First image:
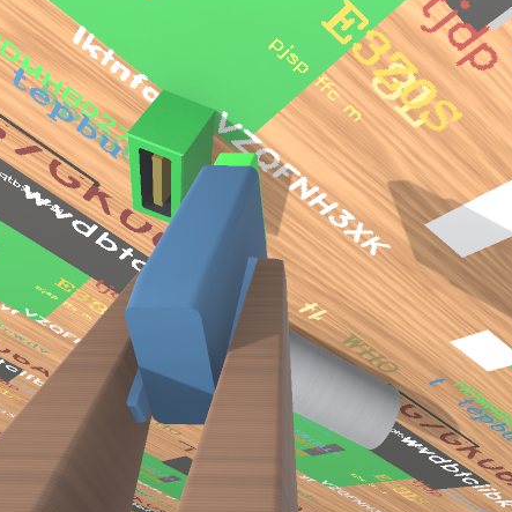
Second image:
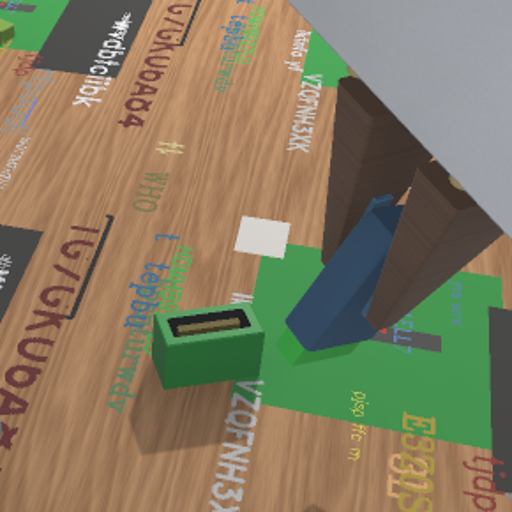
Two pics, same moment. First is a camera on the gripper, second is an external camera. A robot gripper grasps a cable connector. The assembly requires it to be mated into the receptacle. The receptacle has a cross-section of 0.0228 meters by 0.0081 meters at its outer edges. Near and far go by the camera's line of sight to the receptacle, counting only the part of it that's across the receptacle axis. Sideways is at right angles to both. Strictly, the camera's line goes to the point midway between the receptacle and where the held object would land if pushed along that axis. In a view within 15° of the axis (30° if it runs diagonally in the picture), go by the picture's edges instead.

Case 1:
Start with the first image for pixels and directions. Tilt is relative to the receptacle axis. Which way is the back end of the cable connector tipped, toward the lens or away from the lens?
Toward the lens
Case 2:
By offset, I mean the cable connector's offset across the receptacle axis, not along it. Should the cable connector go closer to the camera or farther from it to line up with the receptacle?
Farther
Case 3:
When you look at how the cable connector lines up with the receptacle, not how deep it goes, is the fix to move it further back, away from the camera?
Yes
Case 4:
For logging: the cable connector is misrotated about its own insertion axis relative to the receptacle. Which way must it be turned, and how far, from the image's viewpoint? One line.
clockwise 18 degrees
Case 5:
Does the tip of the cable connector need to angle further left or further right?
Further right
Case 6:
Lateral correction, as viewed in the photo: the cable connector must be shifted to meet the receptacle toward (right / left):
Left
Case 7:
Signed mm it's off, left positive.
-18.4 mm
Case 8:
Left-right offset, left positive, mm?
-18.4 mm
